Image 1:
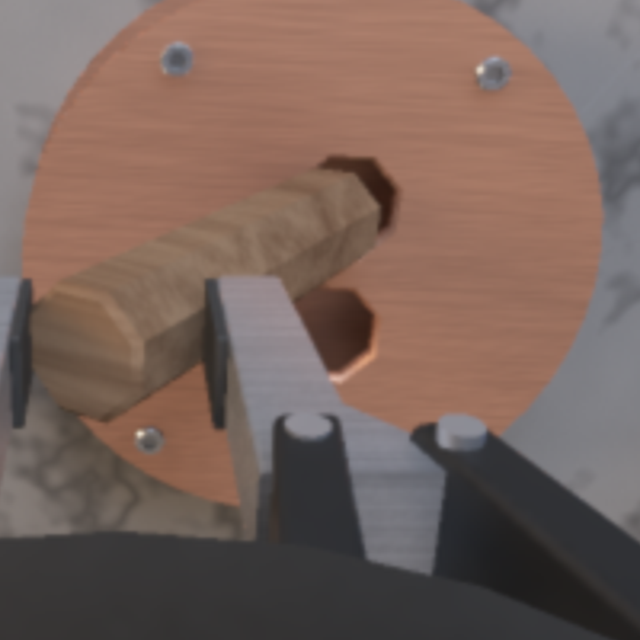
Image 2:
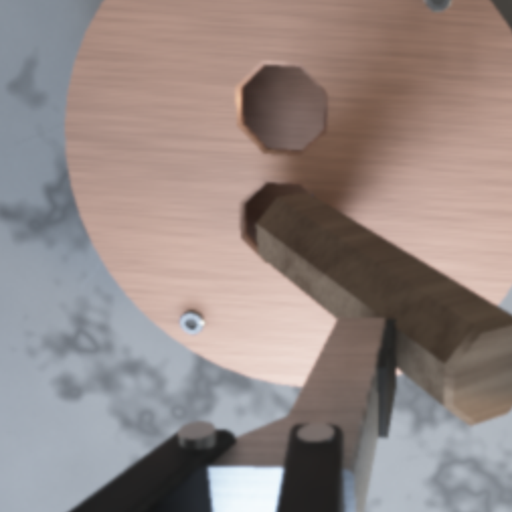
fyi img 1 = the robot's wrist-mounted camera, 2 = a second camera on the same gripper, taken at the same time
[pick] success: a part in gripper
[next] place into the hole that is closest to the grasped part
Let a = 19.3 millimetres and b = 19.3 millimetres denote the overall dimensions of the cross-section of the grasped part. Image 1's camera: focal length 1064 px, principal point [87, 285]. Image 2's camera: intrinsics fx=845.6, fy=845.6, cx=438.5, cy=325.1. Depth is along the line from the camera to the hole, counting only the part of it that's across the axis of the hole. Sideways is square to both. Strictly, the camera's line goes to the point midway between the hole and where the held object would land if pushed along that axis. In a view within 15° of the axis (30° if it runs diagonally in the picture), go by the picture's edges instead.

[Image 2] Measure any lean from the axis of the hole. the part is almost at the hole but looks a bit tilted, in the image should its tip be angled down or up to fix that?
its tip should be angled down.

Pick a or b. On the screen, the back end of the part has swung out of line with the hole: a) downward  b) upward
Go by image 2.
a

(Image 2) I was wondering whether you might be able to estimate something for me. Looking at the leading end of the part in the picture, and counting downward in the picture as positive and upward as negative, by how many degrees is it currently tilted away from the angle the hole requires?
-3°

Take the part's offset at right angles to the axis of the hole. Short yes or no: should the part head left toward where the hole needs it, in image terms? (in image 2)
Yes

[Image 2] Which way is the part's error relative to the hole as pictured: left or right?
Right

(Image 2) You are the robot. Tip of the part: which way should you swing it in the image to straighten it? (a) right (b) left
a

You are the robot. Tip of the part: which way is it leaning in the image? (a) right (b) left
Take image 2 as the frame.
b

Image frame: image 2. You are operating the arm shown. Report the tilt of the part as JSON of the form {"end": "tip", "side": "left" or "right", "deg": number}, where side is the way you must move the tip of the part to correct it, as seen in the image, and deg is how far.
{"end": "tip", "side": "right", "deg": 34}
